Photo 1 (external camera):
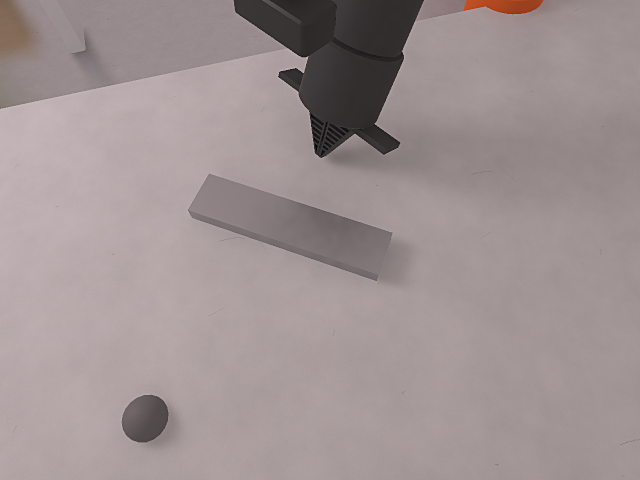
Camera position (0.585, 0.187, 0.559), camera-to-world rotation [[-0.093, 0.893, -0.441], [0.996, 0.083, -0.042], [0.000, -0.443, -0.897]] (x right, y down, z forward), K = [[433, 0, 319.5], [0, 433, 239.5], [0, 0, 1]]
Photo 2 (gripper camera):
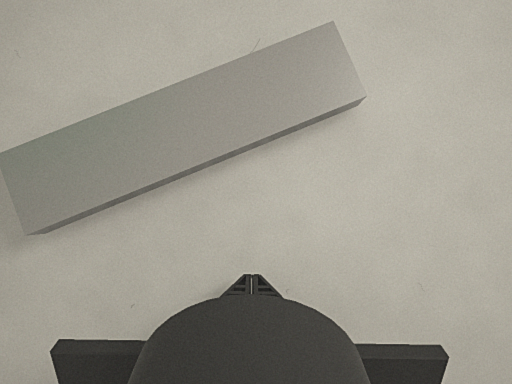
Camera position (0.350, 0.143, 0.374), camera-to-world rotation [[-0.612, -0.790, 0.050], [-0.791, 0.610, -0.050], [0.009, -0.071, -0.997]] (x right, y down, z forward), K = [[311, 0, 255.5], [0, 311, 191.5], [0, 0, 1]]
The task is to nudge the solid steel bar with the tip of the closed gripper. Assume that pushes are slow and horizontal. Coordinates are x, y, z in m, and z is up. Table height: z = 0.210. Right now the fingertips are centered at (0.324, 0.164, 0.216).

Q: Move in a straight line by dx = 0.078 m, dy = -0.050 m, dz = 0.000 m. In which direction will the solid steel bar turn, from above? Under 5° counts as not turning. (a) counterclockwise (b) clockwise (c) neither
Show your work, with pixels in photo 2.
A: The push goes from (251, 281) to (237, 99).
In photo 2, it goes mostly up.
The center of mass is at (186, 128).
The push's line passes right of the center of mass.
Pushing up, right of the center of mass, turns it counterclockwise.
Answer: a

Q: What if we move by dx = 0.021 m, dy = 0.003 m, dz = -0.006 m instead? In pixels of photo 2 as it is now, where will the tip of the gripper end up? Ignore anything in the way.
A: (223, 250)

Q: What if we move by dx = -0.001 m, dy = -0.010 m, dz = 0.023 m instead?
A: (272, 280)
